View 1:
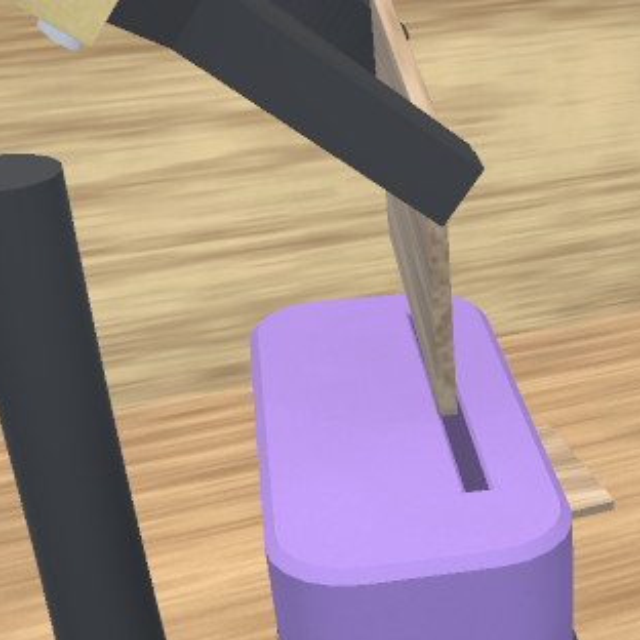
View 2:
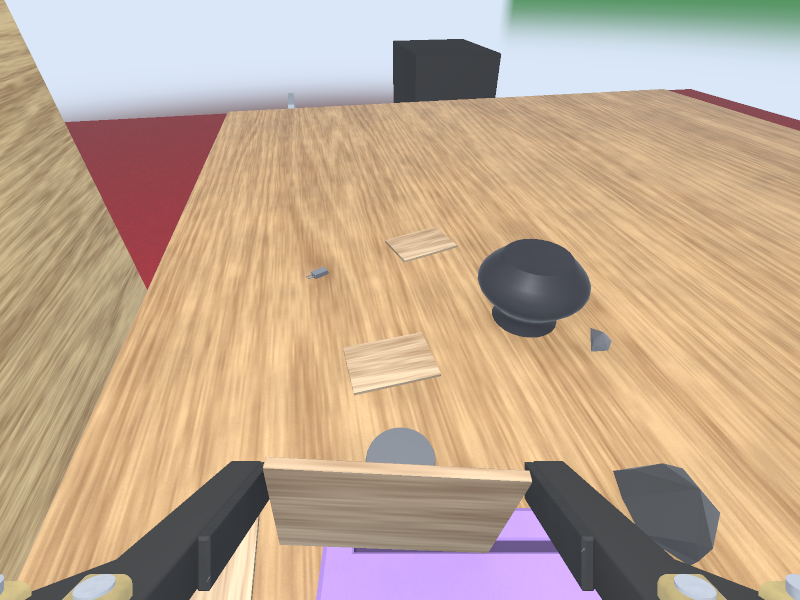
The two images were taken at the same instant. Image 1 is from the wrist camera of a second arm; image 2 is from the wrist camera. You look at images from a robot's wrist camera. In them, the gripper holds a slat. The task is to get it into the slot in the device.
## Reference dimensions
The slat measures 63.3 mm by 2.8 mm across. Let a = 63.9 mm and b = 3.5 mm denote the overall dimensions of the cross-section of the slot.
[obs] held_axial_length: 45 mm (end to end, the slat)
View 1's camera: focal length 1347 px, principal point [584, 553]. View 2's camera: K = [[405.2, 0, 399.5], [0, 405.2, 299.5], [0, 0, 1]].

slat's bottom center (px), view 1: [419, 316]
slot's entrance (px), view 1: [444, 389]
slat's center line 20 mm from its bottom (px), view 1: [412, 206]
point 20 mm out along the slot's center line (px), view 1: [436, 270]
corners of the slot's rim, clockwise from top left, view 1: [408, 311], [427, 310], [490, 487], [465, 490]
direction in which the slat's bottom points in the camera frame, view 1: [-0.02, 0.77, 0.63]
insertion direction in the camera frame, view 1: [0.00, 0.83, 0.55]
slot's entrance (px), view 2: [456, 545]
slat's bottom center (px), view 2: [385, 544]
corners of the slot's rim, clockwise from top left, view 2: [354, 539], [557, 539], [560, 551], [353, 551]
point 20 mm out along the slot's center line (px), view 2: [462, 517]
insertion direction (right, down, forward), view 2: [0.00, 0.78, 0.63]
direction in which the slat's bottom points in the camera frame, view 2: [-0.10, 0.77, 0.63]
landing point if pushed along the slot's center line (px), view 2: [385, 548]
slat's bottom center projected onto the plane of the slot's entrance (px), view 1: [421, 333]
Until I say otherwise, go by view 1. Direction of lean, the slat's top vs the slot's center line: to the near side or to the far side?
near side
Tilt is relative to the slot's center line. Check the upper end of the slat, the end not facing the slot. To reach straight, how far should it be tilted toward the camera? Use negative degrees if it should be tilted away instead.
-5.8°
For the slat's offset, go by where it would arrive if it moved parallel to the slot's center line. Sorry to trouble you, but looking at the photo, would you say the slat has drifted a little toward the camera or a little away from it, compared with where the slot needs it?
away
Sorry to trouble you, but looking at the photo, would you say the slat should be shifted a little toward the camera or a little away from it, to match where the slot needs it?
toward
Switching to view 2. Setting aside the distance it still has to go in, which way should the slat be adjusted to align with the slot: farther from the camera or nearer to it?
Farther
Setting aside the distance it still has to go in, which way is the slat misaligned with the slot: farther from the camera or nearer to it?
Nearer
